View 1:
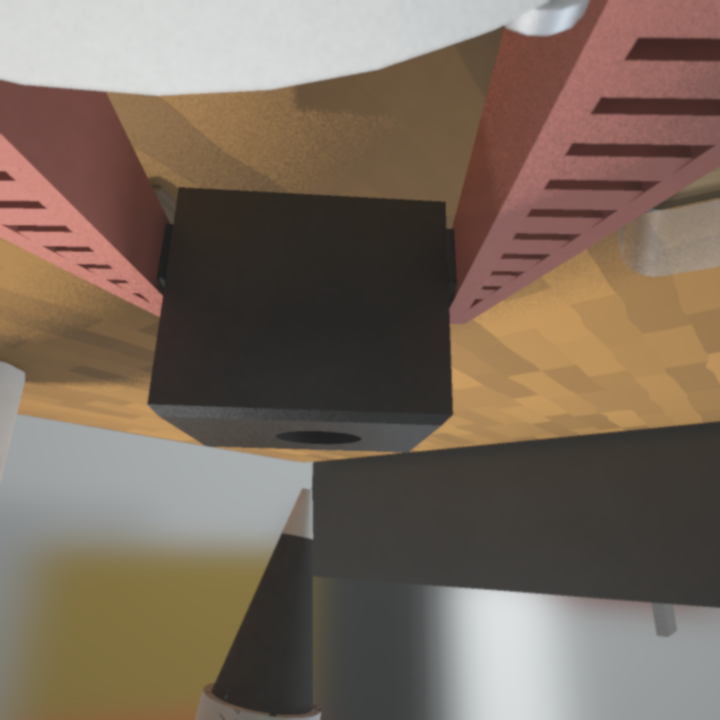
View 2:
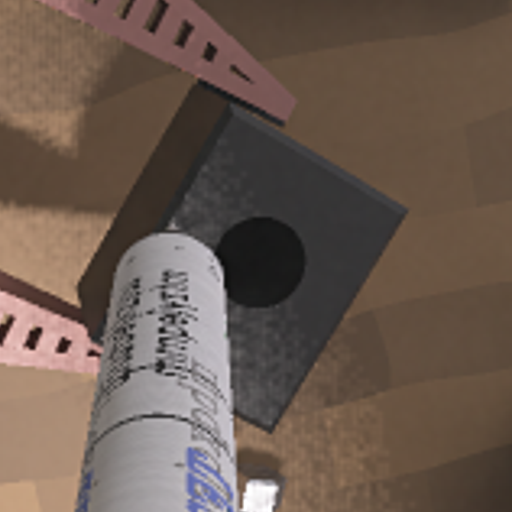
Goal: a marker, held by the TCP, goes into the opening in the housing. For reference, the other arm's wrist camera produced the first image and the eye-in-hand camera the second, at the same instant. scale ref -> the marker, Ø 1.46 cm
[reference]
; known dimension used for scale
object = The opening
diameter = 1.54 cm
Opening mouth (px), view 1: [318, 438]
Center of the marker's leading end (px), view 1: [307, 489]
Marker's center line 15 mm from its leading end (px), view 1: [282, 605]
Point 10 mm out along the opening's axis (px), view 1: [316, 495]
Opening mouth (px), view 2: [259, 263]
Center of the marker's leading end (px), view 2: [172, 229]
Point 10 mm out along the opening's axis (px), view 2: [272, 277]
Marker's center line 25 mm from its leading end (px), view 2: [169, 284]
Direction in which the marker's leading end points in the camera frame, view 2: [0.00, -0.46, 0.89]
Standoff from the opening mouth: 9.9 mm
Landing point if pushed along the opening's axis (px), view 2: [163, 217]
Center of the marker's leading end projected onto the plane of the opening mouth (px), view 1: [310, 419]
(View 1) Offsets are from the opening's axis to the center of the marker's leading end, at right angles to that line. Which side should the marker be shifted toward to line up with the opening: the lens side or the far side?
the far side
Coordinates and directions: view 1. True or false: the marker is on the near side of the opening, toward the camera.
True
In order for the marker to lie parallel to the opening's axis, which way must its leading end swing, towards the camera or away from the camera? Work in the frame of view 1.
Towards
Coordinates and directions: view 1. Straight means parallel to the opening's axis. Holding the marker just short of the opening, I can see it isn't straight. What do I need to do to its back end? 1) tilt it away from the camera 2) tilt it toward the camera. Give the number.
1
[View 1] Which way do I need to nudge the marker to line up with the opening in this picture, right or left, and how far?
Right, 1.5 mm
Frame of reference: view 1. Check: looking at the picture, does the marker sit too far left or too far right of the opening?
Too far left
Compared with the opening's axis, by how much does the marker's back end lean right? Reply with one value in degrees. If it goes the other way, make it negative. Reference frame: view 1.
-9.4
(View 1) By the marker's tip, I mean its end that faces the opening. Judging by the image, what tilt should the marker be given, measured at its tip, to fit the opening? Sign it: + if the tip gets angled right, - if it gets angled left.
-9.4°
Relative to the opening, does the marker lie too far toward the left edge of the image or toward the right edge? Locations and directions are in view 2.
It lies too far toward the left edge.
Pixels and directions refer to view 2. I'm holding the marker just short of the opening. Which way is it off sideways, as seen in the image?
Left.
